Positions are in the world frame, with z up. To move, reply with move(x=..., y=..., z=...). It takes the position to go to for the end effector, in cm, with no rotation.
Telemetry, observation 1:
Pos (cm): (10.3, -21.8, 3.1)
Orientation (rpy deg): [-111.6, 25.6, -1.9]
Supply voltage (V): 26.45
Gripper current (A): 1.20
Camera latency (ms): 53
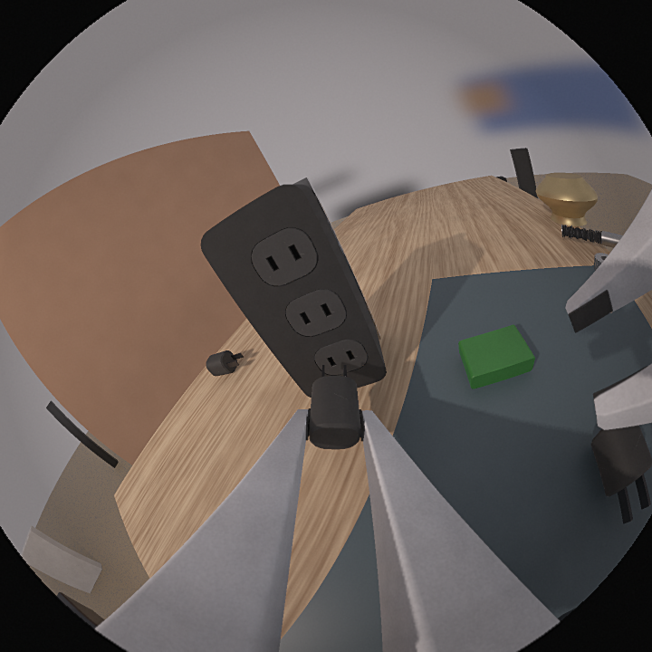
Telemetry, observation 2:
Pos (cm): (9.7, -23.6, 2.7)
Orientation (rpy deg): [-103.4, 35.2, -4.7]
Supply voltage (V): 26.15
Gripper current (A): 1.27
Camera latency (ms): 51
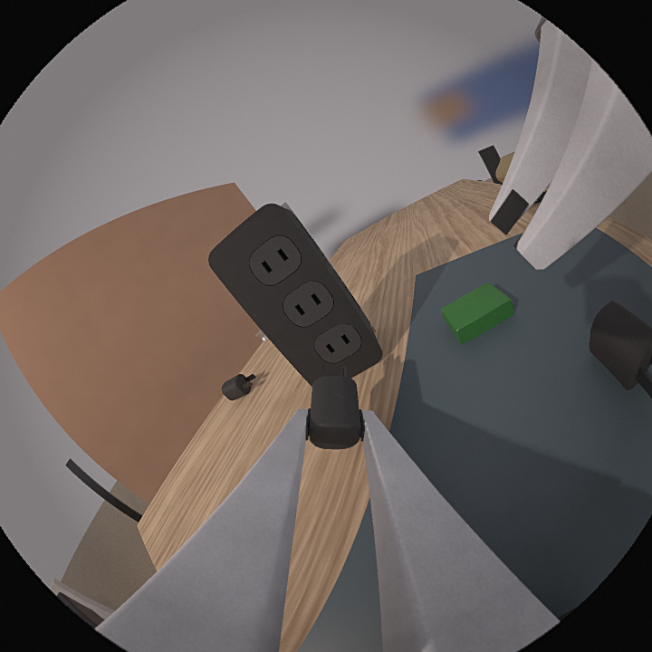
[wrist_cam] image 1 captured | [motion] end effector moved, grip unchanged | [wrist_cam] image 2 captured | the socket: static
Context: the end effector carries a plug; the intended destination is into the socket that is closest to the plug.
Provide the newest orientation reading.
[-103.4, 35.2, -4.7]

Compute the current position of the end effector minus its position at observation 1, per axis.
(-0.6, -1.8, -0.4)

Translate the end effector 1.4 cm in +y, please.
move(x=9.7, y=-22.2, z=2.7)
